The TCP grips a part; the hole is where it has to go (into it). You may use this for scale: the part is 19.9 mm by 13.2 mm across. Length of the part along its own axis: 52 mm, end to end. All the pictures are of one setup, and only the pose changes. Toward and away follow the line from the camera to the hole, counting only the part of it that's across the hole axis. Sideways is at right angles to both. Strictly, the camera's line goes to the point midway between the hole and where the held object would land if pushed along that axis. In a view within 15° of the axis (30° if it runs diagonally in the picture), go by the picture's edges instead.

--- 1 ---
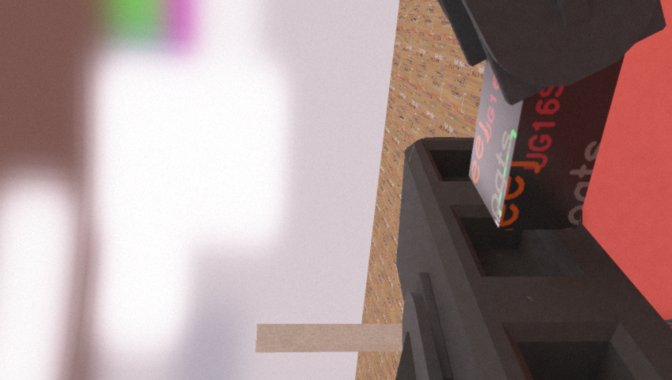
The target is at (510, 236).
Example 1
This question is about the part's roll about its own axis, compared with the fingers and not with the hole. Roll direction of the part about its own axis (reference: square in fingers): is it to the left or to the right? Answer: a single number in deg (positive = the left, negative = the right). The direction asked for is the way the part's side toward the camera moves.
0

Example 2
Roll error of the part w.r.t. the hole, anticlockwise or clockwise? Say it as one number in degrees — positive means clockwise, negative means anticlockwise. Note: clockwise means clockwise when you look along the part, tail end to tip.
0

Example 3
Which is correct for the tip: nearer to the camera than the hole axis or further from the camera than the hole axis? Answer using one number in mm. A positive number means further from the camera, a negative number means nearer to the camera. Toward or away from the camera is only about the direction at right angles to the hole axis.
0.0

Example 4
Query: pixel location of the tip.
(517, 203)

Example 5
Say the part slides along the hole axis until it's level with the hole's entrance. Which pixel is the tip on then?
(510, 236)

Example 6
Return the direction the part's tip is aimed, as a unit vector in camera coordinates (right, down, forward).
[-0.01, 0.88, 0.47]

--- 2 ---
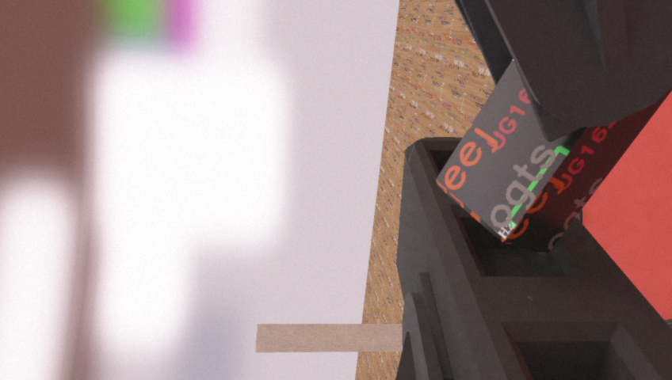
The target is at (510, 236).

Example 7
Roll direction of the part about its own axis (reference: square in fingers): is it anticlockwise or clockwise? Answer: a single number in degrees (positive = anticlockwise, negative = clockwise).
24

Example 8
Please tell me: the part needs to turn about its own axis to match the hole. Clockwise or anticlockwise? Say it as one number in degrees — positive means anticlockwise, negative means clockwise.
-25

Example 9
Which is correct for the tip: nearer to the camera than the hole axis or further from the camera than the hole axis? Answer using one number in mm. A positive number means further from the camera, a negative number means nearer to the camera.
-3.6

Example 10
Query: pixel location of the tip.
(487, 218)

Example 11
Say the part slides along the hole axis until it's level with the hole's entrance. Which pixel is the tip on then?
(483, 241)

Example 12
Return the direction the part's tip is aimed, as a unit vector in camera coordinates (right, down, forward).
[-0.48, 0.83, 0.29]

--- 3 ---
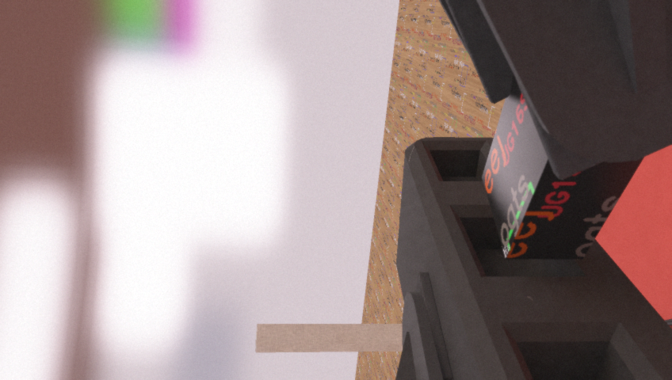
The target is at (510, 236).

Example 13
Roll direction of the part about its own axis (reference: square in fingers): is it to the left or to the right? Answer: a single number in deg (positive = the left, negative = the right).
0

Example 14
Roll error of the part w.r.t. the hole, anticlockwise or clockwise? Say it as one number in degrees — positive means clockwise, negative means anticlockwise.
1

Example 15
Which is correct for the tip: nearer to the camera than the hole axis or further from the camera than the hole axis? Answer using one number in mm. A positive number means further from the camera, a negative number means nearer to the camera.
-0.2

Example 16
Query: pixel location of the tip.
(527, 218)

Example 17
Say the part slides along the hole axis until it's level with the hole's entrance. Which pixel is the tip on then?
(522, 239)

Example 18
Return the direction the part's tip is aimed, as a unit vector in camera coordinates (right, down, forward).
[0.00, 0.69, 0.72]

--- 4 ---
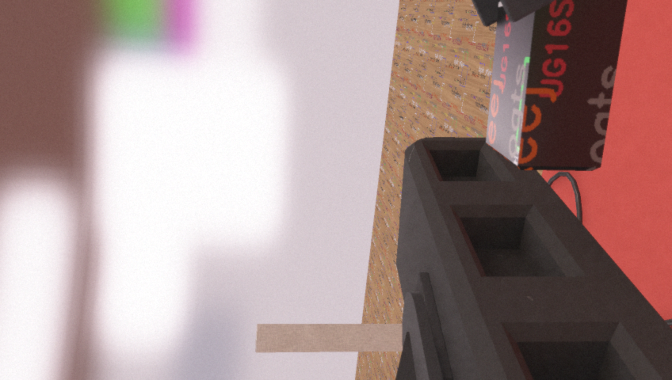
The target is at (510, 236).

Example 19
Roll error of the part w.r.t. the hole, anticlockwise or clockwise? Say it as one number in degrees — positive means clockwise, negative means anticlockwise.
3

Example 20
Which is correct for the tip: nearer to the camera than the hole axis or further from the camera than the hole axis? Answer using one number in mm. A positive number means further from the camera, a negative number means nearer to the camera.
2.1

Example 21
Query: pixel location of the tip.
(536, 158)

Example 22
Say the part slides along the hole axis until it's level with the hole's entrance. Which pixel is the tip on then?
(520, 233)

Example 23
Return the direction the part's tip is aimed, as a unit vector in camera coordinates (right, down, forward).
[-0.01, 0.96, 0.28]

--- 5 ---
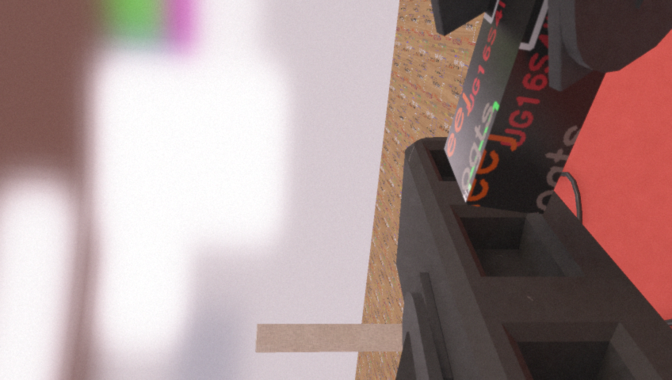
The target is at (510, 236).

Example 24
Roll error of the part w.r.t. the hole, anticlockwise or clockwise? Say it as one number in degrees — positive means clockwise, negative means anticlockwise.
1

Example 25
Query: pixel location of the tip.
(487, 182)

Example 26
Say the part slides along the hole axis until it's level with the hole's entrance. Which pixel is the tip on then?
(478, 236)

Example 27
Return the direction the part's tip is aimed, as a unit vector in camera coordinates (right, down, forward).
[-0.16, 0.85, 0.51]

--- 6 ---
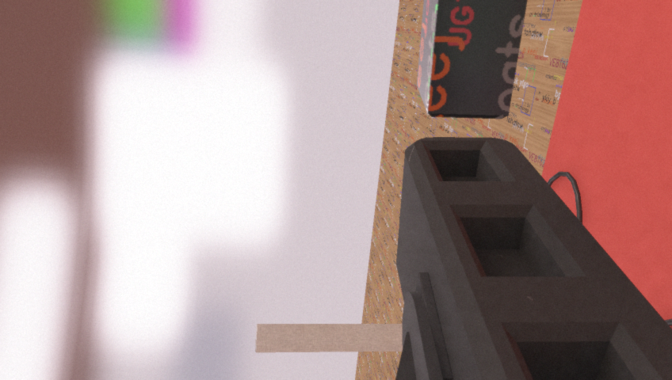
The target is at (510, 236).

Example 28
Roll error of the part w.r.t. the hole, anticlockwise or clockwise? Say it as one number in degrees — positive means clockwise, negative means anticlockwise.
4

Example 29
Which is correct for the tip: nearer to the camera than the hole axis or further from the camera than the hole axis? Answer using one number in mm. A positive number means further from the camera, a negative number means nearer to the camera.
3.6

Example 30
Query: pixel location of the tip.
(457, 103)

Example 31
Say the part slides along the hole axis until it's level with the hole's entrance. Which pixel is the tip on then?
(443, 215)

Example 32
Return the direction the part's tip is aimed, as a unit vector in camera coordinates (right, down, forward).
[-0.01, 0.91, 0.42]

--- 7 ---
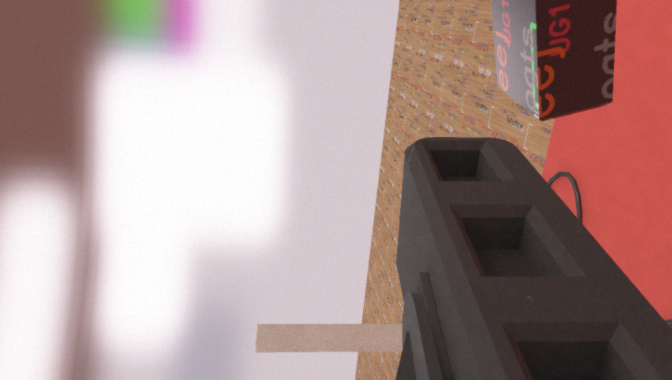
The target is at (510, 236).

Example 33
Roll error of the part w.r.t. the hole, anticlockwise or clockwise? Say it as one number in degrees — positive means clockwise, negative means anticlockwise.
-4

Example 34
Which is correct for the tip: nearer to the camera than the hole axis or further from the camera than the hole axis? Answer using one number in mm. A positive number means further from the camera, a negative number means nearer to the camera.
16.0

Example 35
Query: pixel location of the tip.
(549, 97)

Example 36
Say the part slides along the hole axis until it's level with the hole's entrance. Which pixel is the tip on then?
(527, 201)

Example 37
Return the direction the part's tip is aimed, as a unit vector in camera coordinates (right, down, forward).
[0.23, 0.85, 0.48]

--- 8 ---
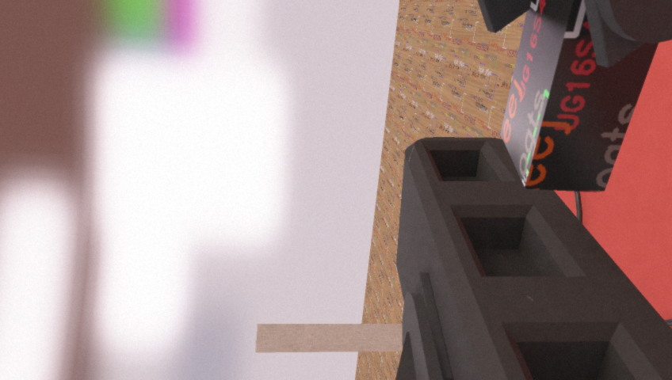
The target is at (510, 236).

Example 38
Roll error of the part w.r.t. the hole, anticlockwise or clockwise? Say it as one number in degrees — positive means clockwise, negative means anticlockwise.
5

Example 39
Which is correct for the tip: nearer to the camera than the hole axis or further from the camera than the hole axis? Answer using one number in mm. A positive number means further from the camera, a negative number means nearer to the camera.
5.6

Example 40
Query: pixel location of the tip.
(546, 164)

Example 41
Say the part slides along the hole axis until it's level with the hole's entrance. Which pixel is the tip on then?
(532, 226)

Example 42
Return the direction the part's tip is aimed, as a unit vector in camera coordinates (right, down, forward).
[-0.01, 0.84, 0.55]
